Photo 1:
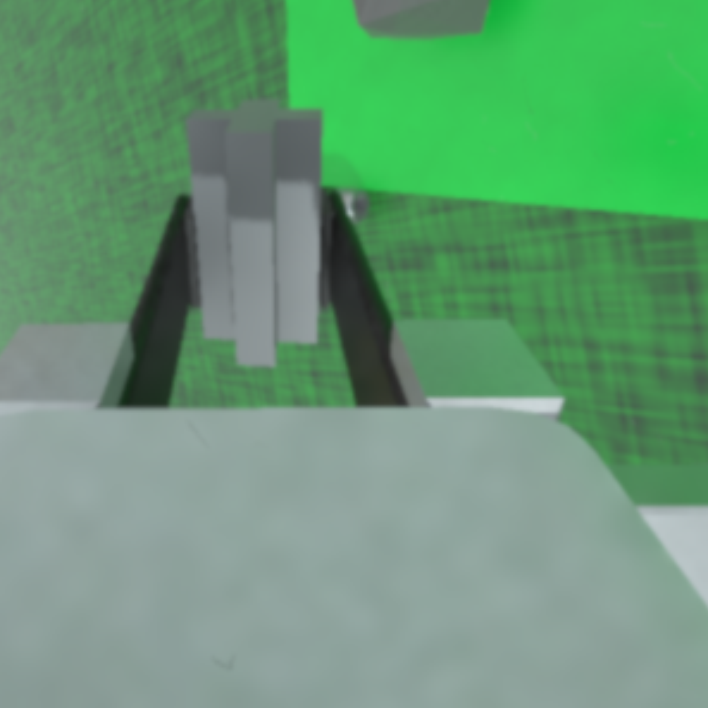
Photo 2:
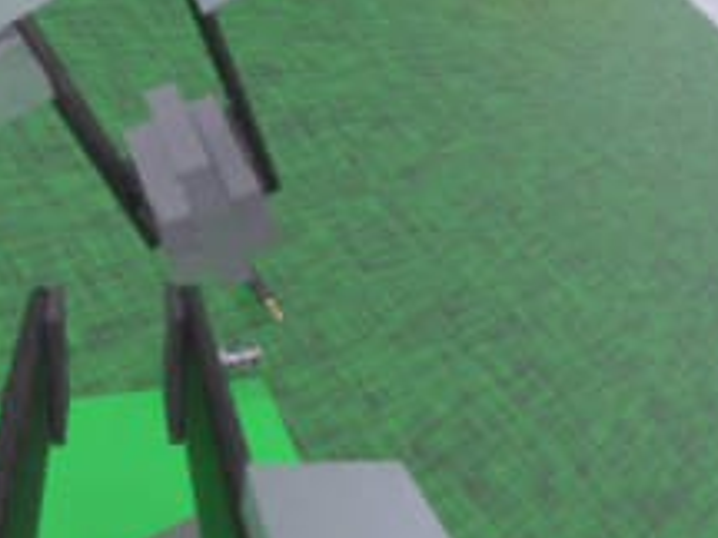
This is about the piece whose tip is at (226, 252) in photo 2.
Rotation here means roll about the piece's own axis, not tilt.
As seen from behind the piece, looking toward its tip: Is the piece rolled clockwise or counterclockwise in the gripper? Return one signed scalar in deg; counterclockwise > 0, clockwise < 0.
6

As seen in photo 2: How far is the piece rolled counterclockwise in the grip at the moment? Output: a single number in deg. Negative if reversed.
-6

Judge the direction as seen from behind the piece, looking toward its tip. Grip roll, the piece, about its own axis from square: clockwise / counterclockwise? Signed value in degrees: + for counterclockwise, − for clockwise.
6
